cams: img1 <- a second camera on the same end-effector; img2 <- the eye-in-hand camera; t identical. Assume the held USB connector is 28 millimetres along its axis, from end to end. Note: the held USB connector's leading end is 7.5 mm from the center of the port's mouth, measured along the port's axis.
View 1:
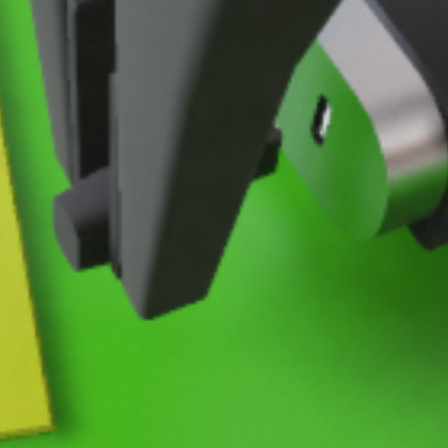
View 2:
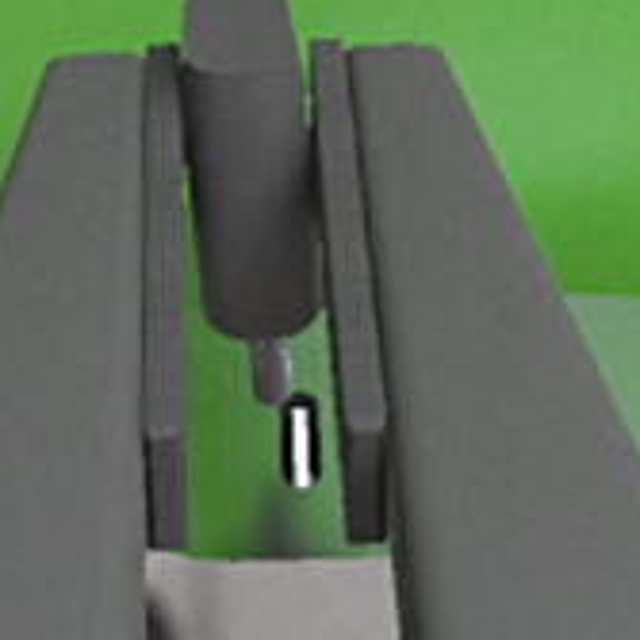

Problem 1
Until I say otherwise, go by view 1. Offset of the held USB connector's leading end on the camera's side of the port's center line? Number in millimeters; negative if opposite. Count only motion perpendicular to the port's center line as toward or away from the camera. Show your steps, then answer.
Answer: View 1: tip at (275, 147), port at (320, 121)
View 2: tip at (270, 363), port at (300, 438)
Let g be the gap along the axis, d the offset away from view 1's camera, and s the offset downward in view 1
s ≈ 1.2 mm
In view 1 it looks 6.2 mm out along the axis: 0.91 g + 0.42 d = 6.2
In view 2 it looks -1.8 mm across the axis (right is positive): 0.52 d - 0.85 s = -1.8
Solving: g = 7.5 mm, d = -1.5 mm
=> +1.5
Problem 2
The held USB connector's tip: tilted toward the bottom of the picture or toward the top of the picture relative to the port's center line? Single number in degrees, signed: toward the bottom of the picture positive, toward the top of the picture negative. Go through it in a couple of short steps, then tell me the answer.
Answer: Tip at (275, 147)
20 mm back along its center line: (126, 209)
If it were straight, that would be at (123, 203)
The difference has a component of 7.1 px toward the bottom of the picture
At about 8.74 px/mm, that's 7.1 / 8.74 = 0.8 mm
Its back end leans asin(0.8 / 20) = 2° that way, so its tip points toward the top of the picture
=> -2
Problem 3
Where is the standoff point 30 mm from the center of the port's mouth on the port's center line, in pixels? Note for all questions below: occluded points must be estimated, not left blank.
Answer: (96, 201)
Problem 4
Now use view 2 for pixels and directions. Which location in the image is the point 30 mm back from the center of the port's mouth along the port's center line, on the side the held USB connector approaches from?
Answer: (282, 87)
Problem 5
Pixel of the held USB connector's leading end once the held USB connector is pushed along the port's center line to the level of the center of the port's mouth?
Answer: (274, 446)
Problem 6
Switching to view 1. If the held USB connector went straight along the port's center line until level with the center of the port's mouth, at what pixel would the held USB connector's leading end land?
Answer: (329, 128)
